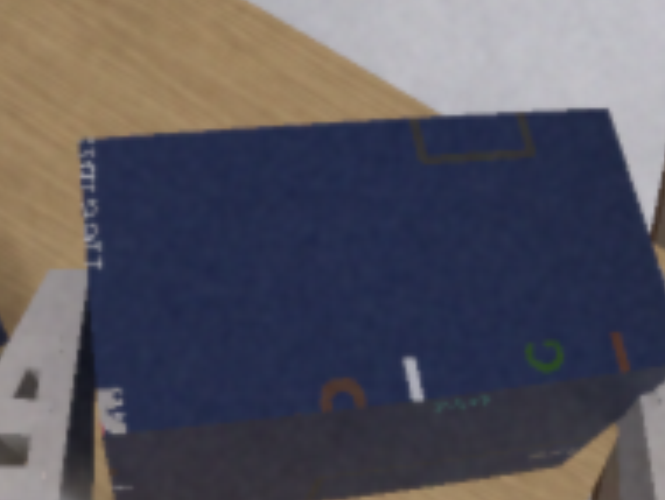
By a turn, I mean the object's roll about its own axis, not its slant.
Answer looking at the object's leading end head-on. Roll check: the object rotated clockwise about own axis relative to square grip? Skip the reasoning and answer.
No

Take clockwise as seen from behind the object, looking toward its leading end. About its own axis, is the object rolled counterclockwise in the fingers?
No
